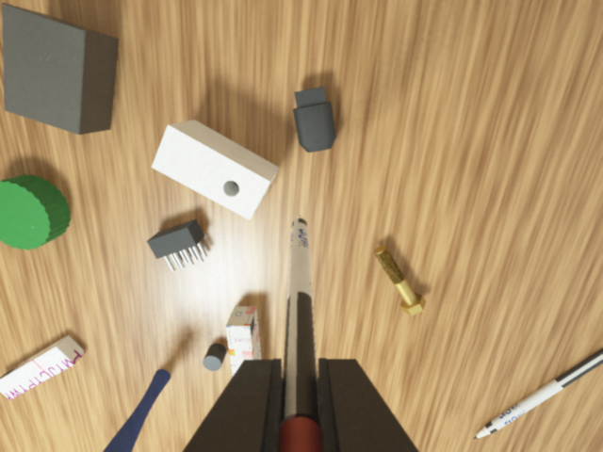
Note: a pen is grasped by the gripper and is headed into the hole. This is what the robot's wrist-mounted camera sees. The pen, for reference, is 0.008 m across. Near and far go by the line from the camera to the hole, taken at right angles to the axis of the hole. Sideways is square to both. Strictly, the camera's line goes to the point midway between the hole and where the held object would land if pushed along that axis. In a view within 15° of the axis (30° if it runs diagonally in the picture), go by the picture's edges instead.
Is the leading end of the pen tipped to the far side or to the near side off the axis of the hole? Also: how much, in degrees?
4 deg to the far side

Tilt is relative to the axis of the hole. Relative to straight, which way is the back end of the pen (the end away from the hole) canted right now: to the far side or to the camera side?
Camera side

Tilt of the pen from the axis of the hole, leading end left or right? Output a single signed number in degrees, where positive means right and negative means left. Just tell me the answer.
-3

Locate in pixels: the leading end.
(299, 215)

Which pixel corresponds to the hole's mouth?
(231, 188)

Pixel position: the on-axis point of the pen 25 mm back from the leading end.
(299, 231)

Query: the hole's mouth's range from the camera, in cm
20.3 cm

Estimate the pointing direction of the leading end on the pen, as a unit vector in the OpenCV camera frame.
[-0.01, -0.34, 0.94]

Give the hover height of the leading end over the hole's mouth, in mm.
11.9

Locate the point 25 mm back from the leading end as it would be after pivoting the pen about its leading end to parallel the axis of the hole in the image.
(295, 232)

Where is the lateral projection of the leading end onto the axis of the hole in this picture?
(225, 194)
